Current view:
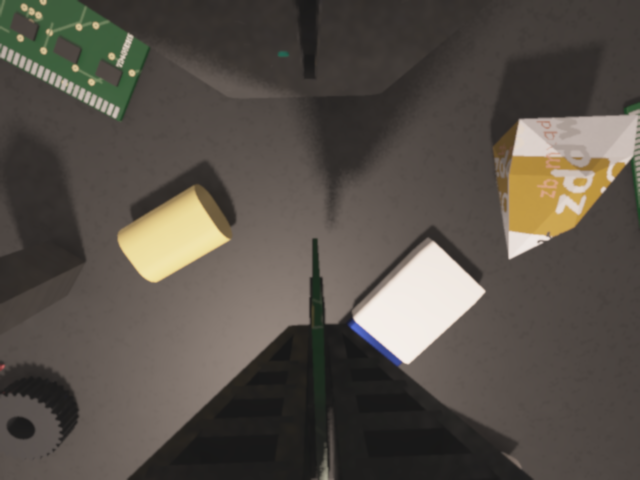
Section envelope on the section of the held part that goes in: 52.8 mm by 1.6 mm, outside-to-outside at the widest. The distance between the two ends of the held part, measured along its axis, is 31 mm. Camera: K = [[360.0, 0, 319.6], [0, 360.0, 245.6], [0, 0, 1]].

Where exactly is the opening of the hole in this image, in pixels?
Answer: [309, 52]
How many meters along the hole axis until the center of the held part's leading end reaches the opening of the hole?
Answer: 0.041 m
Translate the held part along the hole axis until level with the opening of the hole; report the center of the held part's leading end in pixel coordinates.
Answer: [309, 52]
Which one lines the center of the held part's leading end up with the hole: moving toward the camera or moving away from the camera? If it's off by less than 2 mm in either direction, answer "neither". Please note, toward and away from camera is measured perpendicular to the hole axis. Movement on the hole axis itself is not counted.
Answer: neither
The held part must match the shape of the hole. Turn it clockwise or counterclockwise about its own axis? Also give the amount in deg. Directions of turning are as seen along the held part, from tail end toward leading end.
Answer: 0.0°
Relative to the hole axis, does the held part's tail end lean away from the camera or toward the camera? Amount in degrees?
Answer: 0.0°
